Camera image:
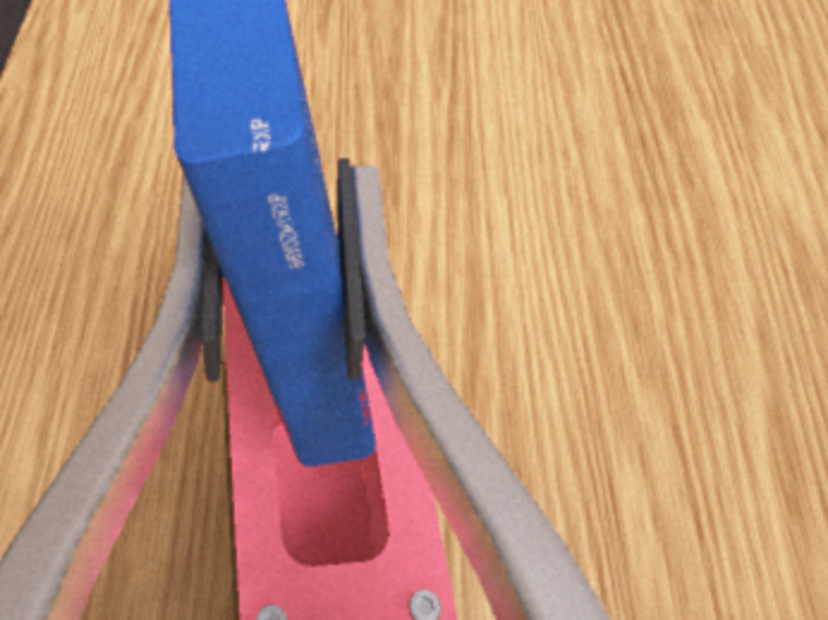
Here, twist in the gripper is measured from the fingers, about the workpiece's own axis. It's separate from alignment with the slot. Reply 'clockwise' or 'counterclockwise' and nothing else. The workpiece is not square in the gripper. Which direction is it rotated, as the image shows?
counterclockwise

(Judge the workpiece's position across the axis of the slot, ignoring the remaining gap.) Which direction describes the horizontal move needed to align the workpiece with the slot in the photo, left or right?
Right

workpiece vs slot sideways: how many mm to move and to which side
1.3 mm, right

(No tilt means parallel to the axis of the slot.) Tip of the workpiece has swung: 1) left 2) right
2

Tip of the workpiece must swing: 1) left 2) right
1

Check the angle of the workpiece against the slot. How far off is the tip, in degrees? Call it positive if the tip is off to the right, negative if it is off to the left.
+9°

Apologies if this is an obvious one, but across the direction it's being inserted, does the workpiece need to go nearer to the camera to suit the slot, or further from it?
nearer
